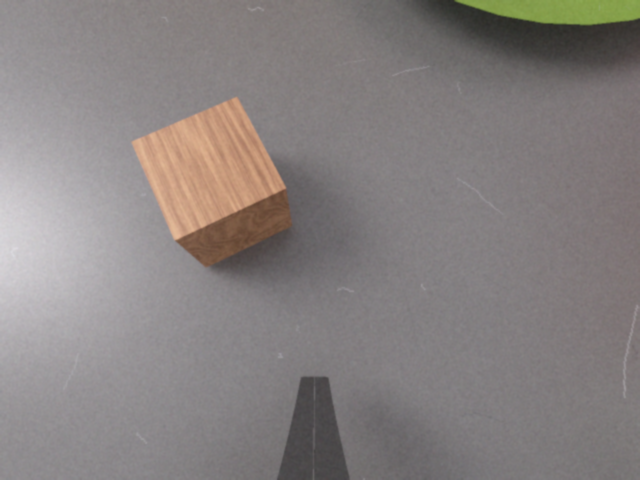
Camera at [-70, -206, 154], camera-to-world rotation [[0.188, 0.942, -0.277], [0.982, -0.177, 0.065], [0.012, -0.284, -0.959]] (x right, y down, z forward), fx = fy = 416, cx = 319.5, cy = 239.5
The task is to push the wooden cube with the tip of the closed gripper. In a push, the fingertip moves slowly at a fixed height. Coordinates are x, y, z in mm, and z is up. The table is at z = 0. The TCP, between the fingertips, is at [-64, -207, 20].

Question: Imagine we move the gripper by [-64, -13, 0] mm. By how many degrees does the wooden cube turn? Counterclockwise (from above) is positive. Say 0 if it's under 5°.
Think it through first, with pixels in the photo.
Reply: The push goes from [314, 382] to [243, 198].
In the photo, it goes mostly up.
The center of mass is at [220, 188].
The push's line passes right of the center of mass.
Pushing up, right of the center of mass, turns it counterclockwise.
Answer: 7
